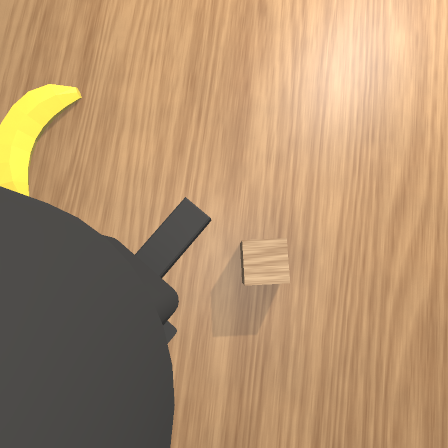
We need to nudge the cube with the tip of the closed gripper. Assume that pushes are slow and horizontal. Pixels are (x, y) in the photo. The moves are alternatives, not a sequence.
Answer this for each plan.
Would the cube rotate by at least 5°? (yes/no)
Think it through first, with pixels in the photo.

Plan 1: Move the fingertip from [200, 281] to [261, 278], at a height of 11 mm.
Center of mass: [263, 261]
Looking along the push, its line passes 13 mm right of the center of mass.
Pushing on the right turns it counterclockwise.
Answer: yes

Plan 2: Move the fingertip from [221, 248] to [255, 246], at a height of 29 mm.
Center of mass: [263, 261]
Looking along the push, its line passes 12 mm left of the center of mass.
Pushing on the left turns it clockwise.
Answer: yes

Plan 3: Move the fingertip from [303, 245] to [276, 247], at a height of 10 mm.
Center of mass: [263, 261]
Looking along the push, its line passes 12 mm right of the center of mass.
Pushing on the right turns it counterclockwise.
Answer: yes

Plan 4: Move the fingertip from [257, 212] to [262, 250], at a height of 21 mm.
Center of mass: [263, 261]
The line of the push goes through the center of mass.
That leaves almost no lever to turn it.
Answer: no

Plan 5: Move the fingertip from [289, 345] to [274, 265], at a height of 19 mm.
Center of mass: [263, 261]
Looking along the push, its line passes 8 mm right of the center of mass.
Pushing on the right turns it counterclockwise.
Answer: yes
